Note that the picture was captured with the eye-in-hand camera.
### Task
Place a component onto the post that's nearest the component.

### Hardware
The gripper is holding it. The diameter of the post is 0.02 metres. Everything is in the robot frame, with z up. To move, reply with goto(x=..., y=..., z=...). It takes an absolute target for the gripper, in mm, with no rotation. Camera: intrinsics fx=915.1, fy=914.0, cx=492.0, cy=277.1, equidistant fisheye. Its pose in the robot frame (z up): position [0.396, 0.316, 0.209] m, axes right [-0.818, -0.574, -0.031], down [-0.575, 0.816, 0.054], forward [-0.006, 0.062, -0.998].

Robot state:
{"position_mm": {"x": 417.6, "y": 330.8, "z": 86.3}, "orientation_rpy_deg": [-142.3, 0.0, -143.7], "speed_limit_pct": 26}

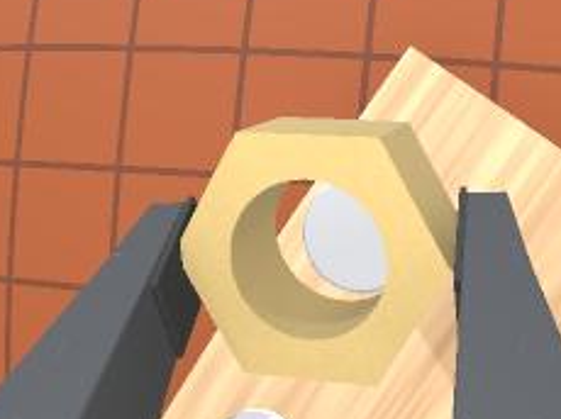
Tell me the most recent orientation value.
[-142.3, 0.0, -143.7]
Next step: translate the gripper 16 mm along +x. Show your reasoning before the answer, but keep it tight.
Now at {"x": 417.6, "y": 330.8, "z": 86.3}
Move by {"x": 16.0, "y": 0.0, "z": 0.0}
x: 417.6 + 16.0 = 433.6
y: 330.8 + 0.0 = 330.8
z: 86.3 + 0.0 = 86.3
Answer: goto(x=433.6, y=330.8, z=86.3)
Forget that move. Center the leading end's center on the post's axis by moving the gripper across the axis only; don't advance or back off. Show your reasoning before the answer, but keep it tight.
Now at {"x": 417.6, "y": 330.8, "z": 86.3}
Move by {"x": -0.2, "y": 0.3, "z": 0.0}
x: 417.6 - 0.2 = 417.4
y: 330.8 + 0.3 = 331.1
z: 86.3 + 0.0 = 86.3
Answer: goto(x=417.4, y=331.1, z=86.3)
